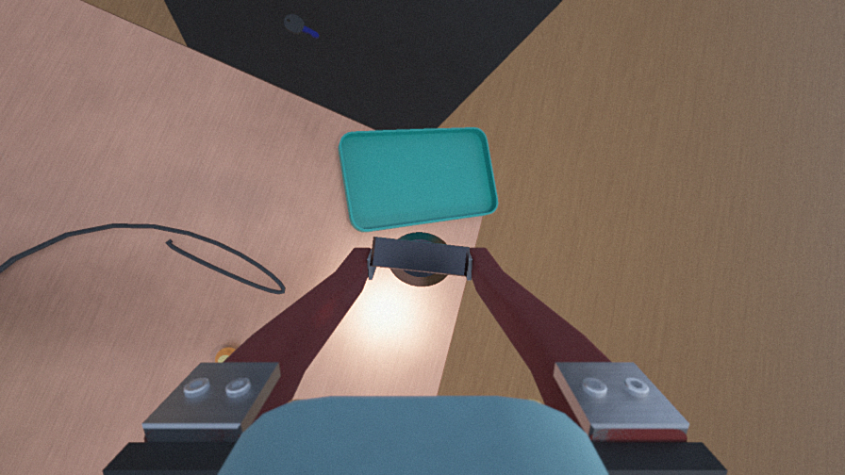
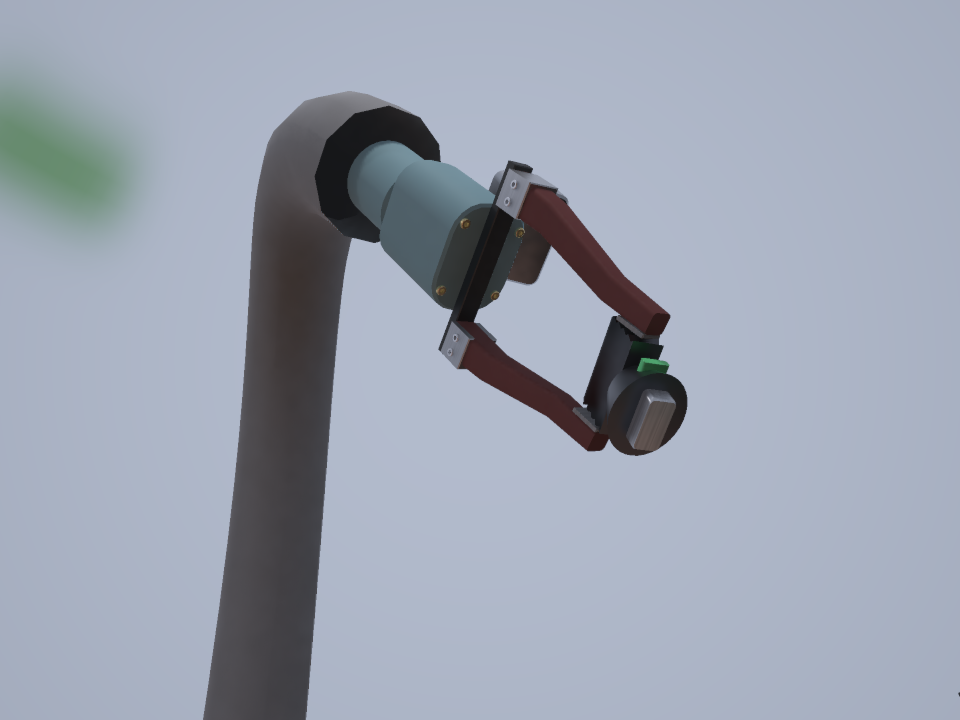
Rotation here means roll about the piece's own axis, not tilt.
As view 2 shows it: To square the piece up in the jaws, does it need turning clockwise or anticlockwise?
Clockwise
